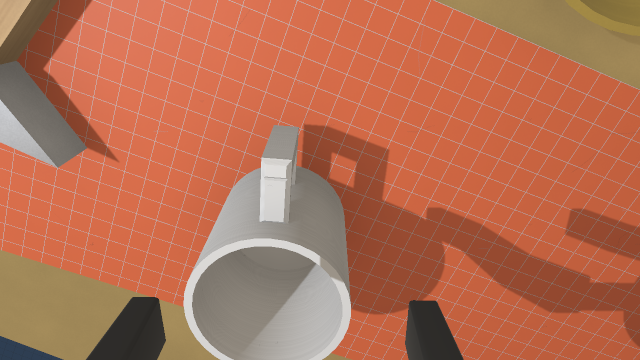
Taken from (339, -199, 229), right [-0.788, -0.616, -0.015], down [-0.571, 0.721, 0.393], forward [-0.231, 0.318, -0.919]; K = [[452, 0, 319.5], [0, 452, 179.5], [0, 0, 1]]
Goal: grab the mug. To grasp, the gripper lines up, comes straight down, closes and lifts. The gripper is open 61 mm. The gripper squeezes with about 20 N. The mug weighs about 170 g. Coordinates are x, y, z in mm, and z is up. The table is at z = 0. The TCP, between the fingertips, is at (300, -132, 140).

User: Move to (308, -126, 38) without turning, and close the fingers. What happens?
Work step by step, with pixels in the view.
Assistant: Open fingertips: (215, 169) and (348, 170)
Their height above the table: 38 mm
Way in: clear.
The fingers overlap it by 29 mm from their tips.
Width at the pads: 12 mm
Once gripped, the pads press on it head-on.
Weight: about 170 g
Center of mass: (278, 241), 43 mm horizontally from the middle of where it's gripped
The pads can hold that.
Answer: It's held firmly, and lifts cleanly.
